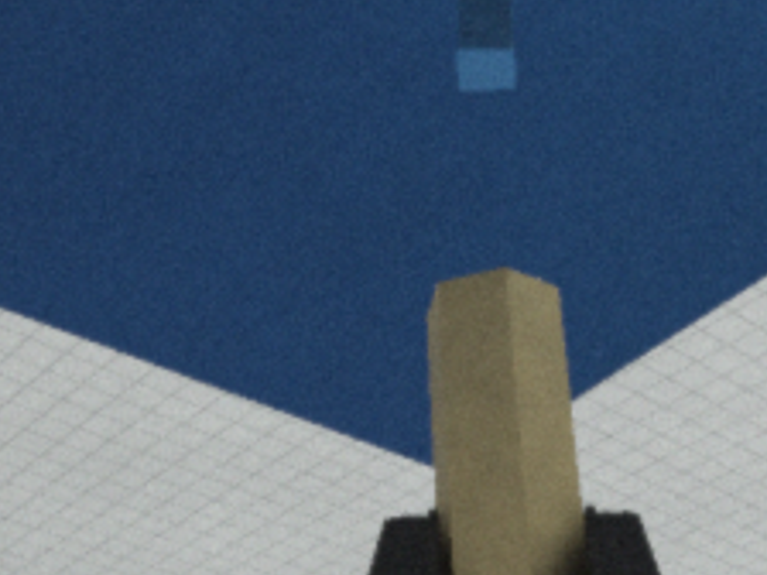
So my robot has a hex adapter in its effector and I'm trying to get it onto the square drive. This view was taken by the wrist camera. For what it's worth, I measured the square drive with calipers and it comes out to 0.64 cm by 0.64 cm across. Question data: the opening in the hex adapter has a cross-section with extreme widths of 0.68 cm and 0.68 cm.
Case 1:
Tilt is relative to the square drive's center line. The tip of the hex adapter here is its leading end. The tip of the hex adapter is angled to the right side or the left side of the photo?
It is angled to the left side.
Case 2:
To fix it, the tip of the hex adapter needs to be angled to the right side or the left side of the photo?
It needs to be angled to the right side.
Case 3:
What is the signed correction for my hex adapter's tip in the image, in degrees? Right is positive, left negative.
3°
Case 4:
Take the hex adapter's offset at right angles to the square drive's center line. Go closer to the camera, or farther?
Closer.
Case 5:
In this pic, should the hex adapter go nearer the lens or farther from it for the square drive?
Nearer
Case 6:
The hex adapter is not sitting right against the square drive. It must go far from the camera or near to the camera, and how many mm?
Near to the camera, by 1 mm.
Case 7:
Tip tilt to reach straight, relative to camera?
6° away from the camera.
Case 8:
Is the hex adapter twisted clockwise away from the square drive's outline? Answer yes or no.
Yes
